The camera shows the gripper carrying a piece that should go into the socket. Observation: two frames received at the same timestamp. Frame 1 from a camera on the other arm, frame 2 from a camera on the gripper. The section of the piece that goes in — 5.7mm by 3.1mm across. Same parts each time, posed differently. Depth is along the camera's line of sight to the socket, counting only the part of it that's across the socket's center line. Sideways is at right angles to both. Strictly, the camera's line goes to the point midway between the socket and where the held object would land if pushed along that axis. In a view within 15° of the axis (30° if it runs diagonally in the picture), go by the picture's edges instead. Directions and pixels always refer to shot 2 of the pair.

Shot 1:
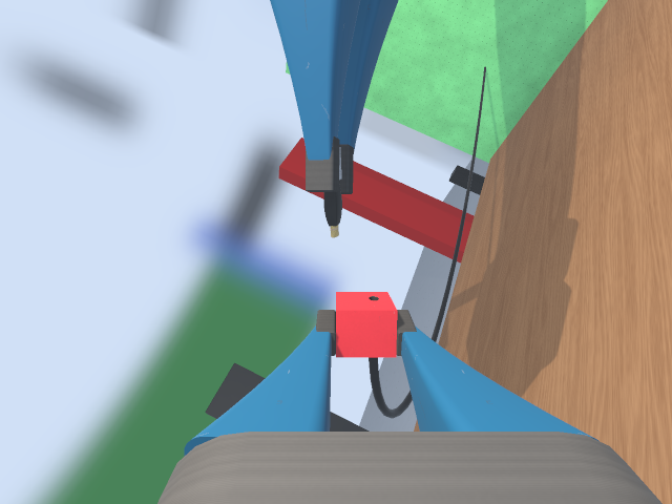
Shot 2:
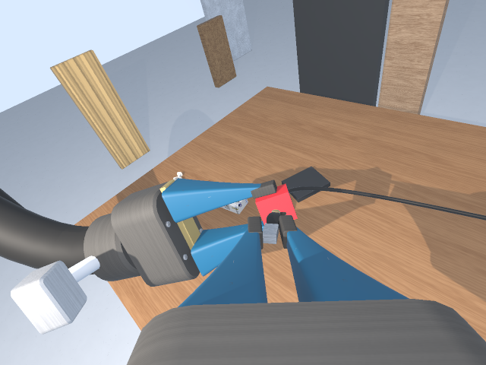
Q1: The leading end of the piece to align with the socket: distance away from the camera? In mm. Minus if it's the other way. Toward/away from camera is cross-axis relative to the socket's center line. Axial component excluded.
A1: 16.4
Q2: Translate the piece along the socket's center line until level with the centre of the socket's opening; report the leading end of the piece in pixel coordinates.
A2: [273, 196]
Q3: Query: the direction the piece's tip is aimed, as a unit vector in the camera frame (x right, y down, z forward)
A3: [0.22, -0.33, 0.92]

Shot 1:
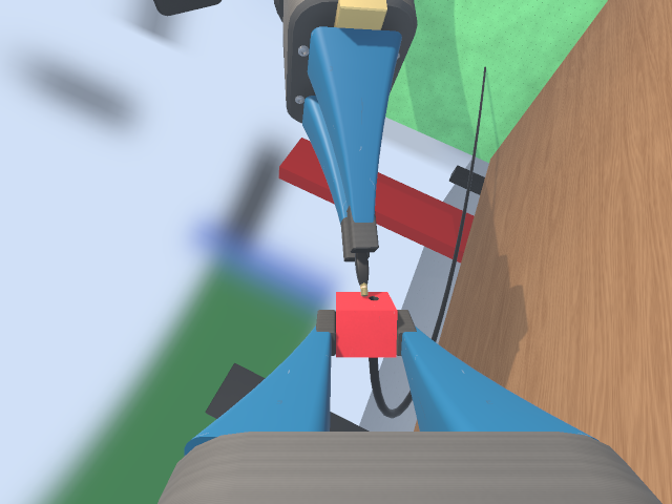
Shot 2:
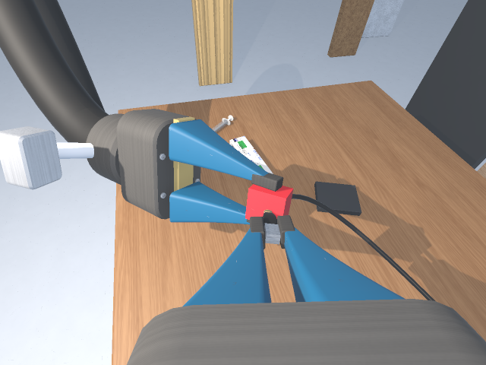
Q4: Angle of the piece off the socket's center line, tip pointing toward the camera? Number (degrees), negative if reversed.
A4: -14.3
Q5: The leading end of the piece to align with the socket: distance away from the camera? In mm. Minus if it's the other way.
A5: 3.6
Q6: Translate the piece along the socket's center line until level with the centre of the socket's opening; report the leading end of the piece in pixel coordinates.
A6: [268, 210]
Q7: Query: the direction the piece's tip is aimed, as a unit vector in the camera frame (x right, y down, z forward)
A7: [0.01, -0.33, 0.95]

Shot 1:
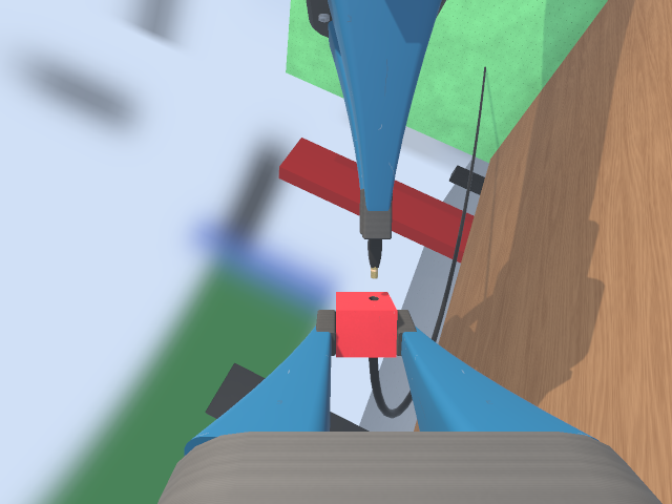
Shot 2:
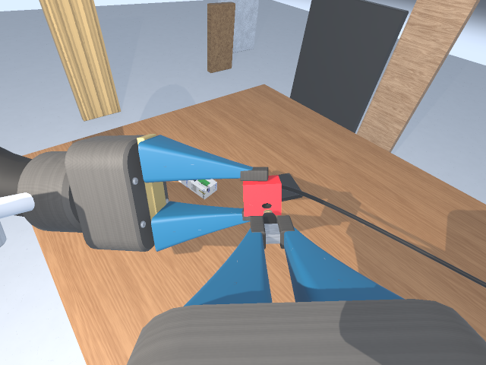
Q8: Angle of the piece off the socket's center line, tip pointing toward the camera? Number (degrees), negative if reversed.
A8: 0.0
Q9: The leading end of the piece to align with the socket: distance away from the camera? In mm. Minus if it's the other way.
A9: 0.0
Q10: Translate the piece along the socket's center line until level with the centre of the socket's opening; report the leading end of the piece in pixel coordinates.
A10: [266, 206]
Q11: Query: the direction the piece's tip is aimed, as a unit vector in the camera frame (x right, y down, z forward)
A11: [0.01, -0.33, 0.95]

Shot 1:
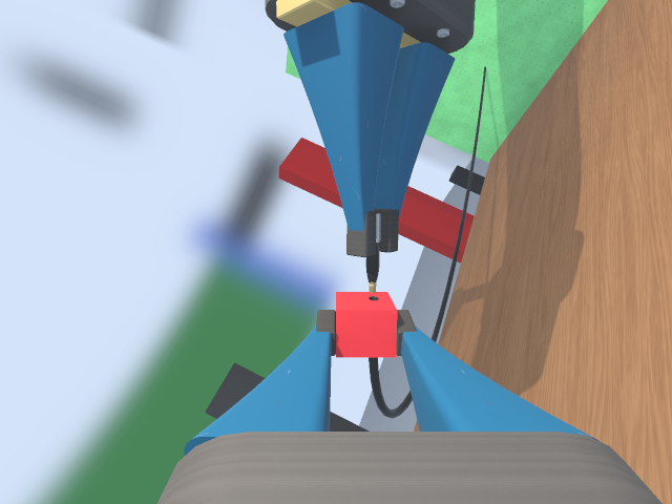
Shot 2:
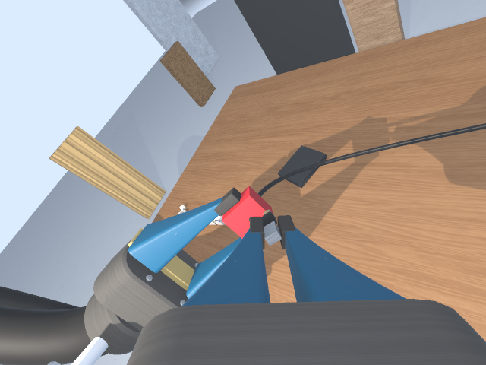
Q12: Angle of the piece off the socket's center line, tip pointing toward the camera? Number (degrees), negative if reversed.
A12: -1.3
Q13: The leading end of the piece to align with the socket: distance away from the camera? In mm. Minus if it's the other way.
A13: 5.8
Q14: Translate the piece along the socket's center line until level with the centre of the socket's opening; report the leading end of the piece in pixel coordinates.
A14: [266, 212]
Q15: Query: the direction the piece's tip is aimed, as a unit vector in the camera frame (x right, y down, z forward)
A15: [-0.02, -0.30, 0.95]
